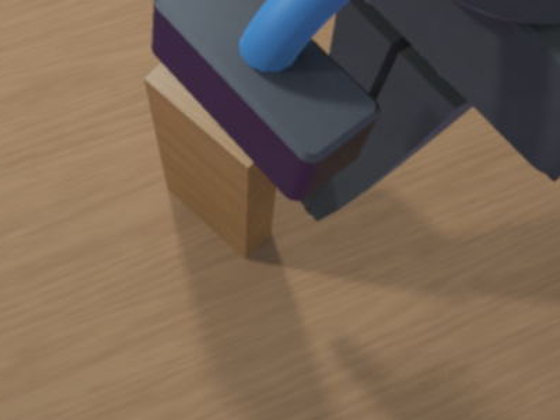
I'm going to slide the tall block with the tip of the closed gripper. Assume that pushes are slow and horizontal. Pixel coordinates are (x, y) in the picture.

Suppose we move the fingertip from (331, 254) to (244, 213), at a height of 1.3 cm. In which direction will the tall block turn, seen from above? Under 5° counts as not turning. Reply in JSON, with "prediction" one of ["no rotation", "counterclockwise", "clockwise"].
{"prediction": "no rotation"}
